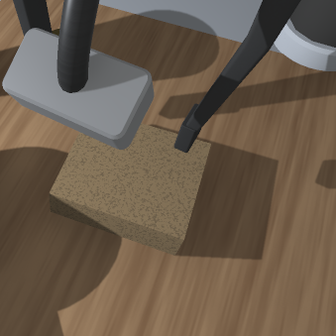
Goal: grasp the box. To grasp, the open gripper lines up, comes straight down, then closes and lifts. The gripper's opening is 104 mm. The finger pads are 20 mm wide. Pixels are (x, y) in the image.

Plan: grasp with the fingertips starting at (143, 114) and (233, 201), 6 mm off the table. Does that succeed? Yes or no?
No
